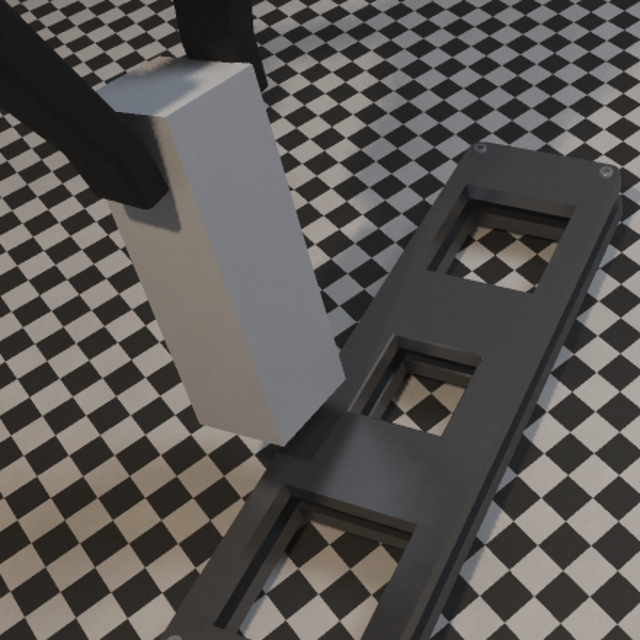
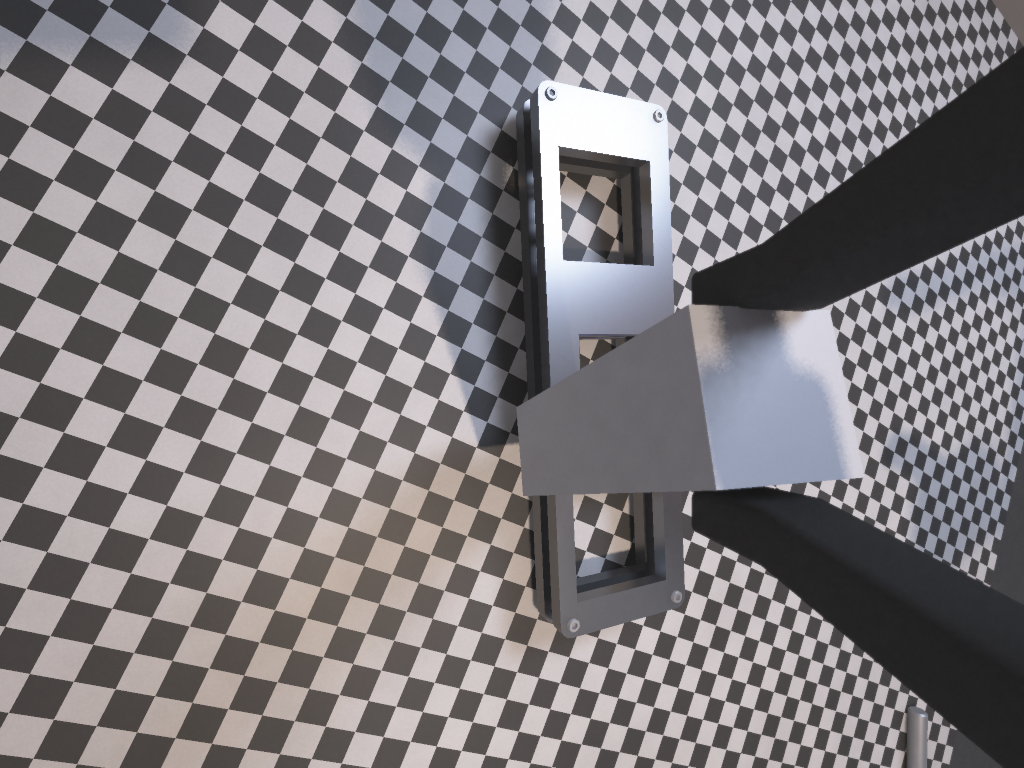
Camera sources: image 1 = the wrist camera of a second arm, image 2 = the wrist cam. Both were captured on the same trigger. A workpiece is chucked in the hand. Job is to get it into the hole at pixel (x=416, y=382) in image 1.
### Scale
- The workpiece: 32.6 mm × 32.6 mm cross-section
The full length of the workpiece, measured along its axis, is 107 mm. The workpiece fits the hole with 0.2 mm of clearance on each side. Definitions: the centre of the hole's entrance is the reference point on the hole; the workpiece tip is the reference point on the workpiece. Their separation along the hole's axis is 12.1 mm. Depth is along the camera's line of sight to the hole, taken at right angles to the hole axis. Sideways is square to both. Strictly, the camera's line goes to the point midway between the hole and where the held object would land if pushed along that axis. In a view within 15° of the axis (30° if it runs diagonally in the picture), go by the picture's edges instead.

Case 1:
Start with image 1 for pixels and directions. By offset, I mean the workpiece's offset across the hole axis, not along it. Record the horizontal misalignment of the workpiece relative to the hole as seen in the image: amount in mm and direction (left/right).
43.6 mm left

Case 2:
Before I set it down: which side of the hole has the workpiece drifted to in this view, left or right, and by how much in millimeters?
Left, 43.6 millimeters

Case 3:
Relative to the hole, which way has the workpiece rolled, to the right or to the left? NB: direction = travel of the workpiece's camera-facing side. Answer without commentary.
Left

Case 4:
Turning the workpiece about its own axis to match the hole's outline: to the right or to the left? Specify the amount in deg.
2.7° right

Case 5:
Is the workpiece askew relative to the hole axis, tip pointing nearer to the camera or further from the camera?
Nearer

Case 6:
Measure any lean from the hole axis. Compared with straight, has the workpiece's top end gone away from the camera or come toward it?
Away
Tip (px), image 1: (274, 401)
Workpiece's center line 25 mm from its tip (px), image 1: (251, 338)
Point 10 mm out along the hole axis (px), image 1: (410, 364)
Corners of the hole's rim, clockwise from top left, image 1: (394, 333), (481, 355), (440, 435), (349, 409)
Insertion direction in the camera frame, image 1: [0.08, 0.66, 0.75]
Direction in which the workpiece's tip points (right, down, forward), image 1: [0.11, 0.82, 0.56]
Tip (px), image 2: (560, 448)
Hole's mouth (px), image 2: (614, 374)
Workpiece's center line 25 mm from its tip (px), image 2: (588, 441)
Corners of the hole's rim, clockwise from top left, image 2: (580, 335), (644, 335), (647, 410), (583, 415)
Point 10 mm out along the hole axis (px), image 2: (629, 373)
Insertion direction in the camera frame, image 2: [-0.40, 0.00, 0.91]
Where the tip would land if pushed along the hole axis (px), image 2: (545, 445)
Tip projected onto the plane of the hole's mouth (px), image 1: (285, 422)
